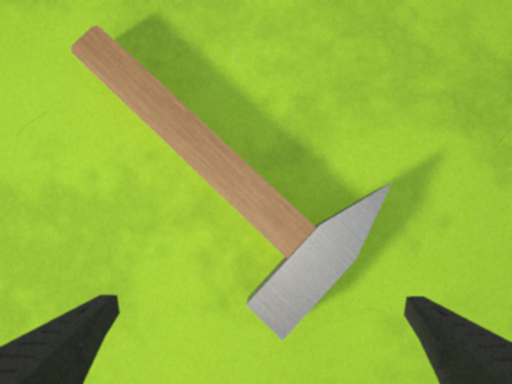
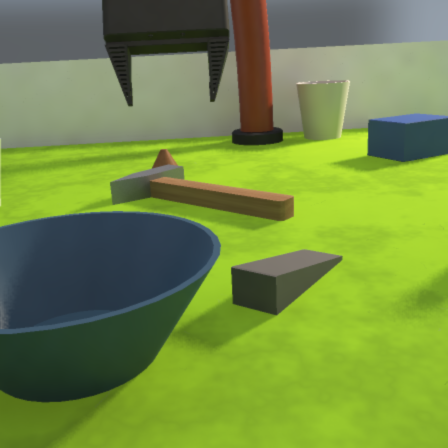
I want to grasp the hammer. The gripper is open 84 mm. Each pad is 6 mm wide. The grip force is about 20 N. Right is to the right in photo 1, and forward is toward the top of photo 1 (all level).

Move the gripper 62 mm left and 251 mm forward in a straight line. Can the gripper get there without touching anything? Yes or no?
Yes
